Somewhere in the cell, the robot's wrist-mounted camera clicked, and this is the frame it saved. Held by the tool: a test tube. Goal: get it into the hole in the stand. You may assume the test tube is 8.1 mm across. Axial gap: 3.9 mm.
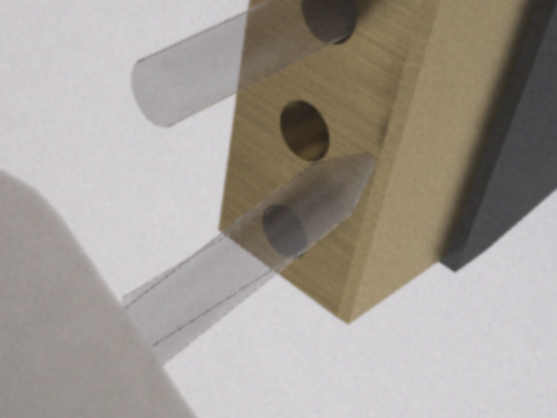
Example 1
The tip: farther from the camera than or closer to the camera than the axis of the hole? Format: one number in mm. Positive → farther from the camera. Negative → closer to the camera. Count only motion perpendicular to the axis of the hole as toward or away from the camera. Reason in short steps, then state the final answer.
Tip at (369, 158), hole at (304, 131)
Gap along the axis ≈ 3.9 mm
Pushed straight in, it lands at (389, 146)
Its miss has a component of 66.7 px closer to the camera
Scale that way ≈ 5.34 px/mm
Offset = 66.7 / 5.34 = 12.5 mm
Answer: -12.5

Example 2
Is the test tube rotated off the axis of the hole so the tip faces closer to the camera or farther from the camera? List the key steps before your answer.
Tip at (369, 158)
30 mm back along its center line: (195, 295)
If it were straight, that would be at (200, 259)
The difference has a component of 27.5 px farther from the camera
At about 4.68 px/mm, that's 27.5 / 4.68 = 5.9 mm
Its back end leans asin(5.9 / 30) = 11° that way, so its tip points closer to the camera
Answer: closer

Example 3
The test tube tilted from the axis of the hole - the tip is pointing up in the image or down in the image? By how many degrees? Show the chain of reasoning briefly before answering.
Tip at (369, 158)
30 mm back along its center line: (195, 295)
If it were straight, that would be at (200, 259)
The difference has a component of 30.8 px down in the image
At about 8.54 px/mm, that's 30.8 / 8.54 = 3.6 mm
Its back end leans asin(3.6 / 30) = 7° that way, so its tip points up in the image
Answer: up, 7°
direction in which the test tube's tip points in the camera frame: [0.76, -0.60, 0.26]
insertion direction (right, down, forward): [0.76, -0.47, 0.45]
